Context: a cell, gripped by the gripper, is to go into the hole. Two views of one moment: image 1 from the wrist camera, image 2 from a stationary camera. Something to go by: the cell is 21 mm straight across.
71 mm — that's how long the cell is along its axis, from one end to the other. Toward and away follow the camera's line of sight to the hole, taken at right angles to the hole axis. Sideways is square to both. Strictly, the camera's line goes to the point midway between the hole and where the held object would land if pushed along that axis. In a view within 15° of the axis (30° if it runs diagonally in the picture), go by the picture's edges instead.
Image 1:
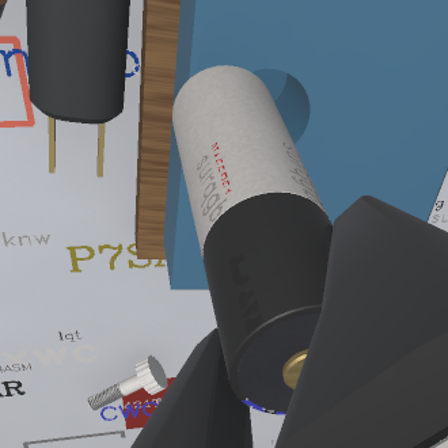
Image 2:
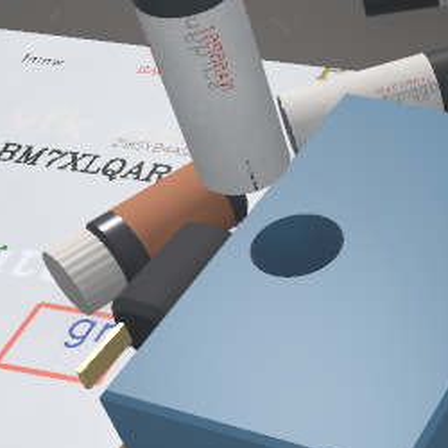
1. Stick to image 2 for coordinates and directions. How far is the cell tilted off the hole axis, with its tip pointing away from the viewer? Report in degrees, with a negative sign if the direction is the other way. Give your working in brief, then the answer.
If it were straight, the cell would be seen about 54° from end-on
It's seen about 53° from end-on
Its back end leans 54 - 53 = 1° toward the viewer, so its tip points away from the viewer
Answer: 1
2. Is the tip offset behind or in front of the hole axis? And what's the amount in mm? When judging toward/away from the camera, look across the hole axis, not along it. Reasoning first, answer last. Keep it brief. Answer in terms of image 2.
Image 2: tip at [244, 165], hole at [296, 244]
Image 1: tip at [223, 115], hole at [265, 115]
Let g be the gap along the axis, d the offset away from image 2's camera, and s the offset to the right in image 2
s ≈ -5.8 mm
In image 2 it looks 20.1 mm out along the axis: 0.77 g + 0.64 d + 0.01 s = 20.1
In image 1 it looks -3.6 mm out along the axis: 0.46 g - 0.88 d - 0.13 s = -3.6
Solving: g = 15.4 mm, d = 13.0 mm
Answer: 13.0 mm behind
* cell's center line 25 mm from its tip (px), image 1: [245, 180]
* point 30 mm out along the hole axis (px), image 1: [294, 181]
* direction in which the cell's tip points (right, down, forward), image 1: [-0.23, -0.69, 0.69]
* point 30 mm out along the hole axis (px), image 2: [264, 139]
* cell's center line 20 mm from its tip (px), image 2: [219, 92]
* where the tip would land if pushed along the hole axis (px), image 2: [261, 217]
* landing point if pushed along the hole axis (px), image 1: [213, 85]
